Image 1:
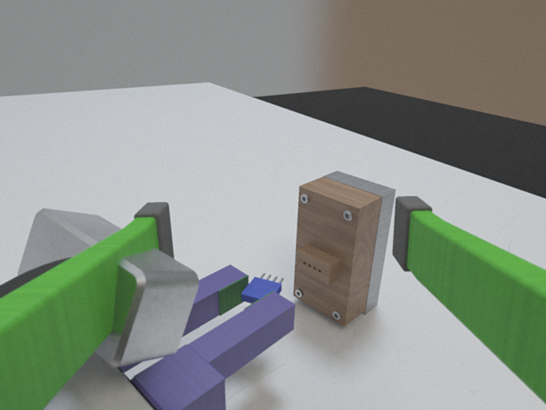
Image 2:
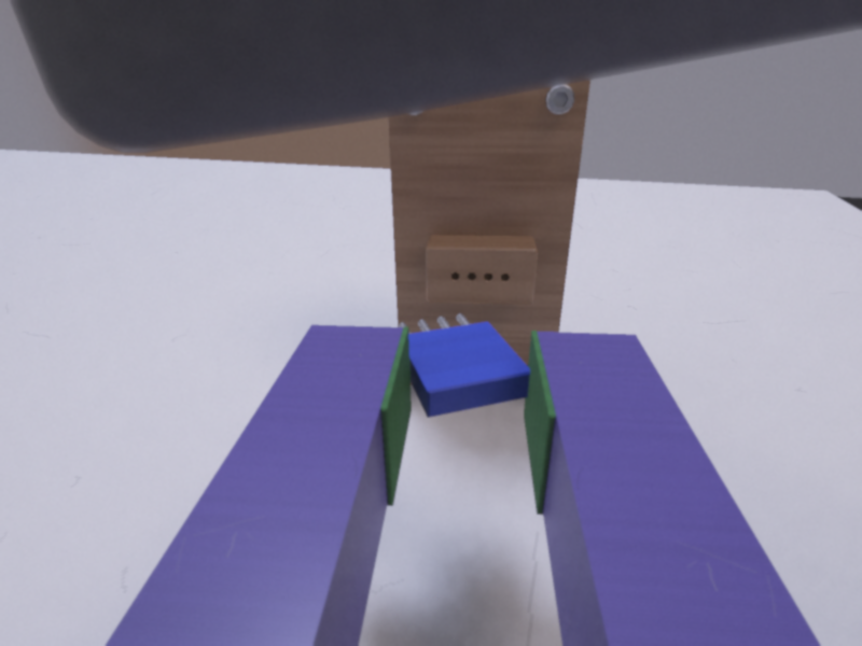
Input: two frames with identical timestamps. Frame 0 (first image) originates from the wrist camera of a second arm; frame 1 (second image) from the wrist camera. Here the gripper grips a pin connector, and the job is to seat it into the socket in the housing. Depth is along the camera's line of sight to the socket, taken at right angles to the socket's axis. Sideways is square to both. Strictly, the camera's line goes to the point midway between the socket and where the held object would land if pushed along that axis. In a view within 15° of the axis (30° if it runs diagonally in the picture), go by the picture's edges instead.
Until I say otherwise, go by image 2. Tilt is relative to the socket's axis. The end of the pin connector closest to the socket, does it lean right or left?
It leans left.
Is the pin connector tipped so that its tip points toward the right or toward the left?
Its tip points toward the left.
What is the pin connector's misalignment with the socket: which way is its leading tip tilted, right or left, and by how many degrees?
Left, 22 degrees
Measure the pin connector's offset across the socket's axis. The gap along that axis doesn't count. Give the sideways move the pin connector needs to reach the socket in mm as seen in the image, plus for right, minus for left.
+9 mm
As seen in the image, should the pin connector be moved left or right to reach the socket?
Right
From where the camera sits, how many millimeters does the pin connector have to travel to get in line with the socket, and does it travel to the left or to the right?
9 mm, to the right
